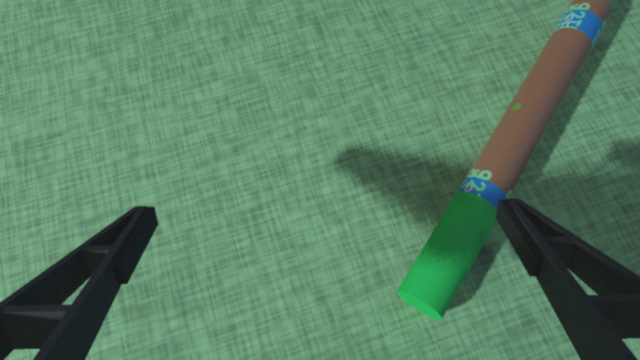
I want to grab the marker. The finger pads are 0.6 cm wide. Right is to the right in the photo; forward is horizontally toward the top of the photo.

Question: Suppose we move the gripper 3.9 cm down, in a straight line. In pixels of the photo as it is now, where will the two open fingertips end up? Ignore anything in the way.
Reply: (194, 248) and (460, 243)

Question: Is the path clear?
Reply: No

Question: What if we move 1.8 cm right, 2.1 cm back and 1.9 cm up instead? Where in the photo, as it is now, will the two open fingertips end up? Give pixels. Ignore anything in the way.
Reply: (197, 280) and (622, 272)
